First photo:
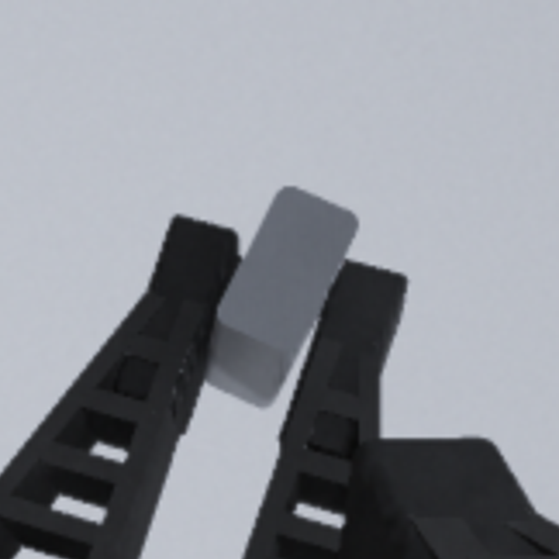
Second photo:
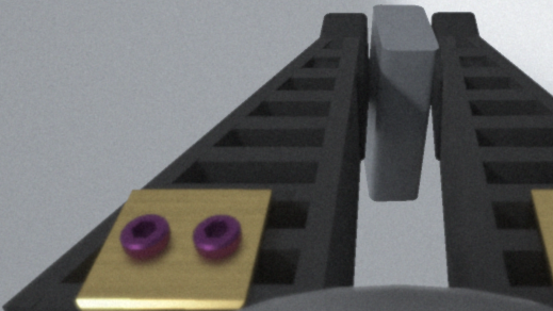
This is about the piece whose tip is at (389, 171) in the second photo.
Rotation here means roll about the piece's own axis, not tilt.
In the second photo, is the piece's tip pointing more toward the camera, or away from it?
away
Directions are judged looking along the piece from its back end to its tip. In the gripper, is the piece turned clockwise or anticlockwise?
anticlockwise
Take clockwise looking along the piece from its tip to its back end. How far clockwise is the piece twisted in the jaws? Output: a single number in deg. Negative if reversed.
8
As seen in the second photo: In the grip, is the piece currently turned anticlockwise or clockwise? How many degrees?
8 deg anticlockwise
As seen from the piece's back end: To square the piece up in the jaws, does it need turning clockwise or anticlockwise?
clockwise
